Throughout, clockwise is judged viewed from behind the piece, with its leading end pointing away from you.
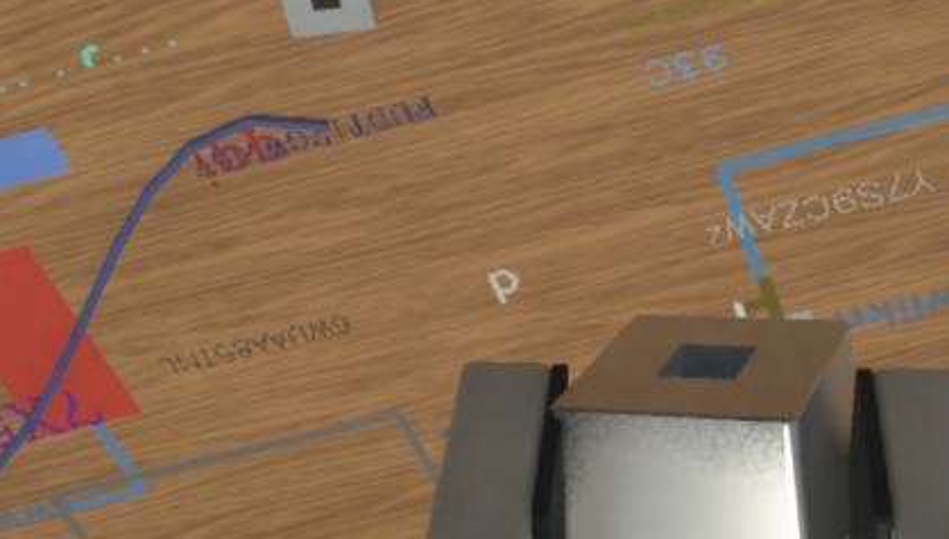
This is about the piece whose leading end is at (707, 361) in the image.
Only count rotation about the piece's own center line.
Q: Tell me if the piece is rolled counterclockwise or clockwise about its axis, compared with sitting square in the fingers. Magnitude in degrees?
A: 18° counterclockwise
